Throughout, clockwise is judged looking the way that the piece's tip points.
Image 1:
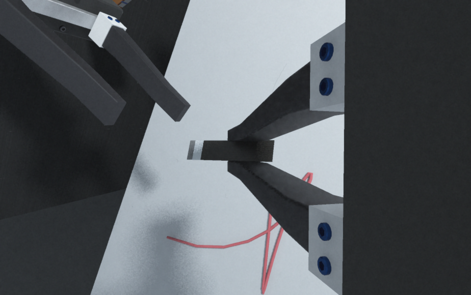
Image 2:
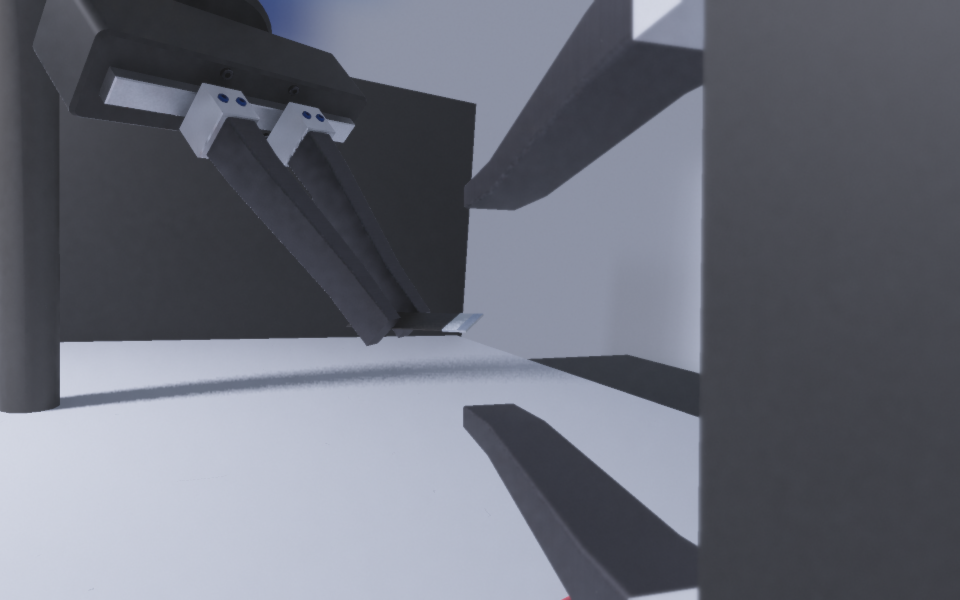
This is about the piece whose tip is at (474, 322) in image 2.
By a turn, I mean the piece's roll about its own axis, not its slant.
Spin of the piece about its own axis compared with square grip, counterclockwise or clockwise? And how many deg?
19° clockwise
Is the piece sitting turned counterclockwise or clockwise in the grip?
clockwise
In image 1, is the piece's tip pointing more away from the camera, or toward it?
away
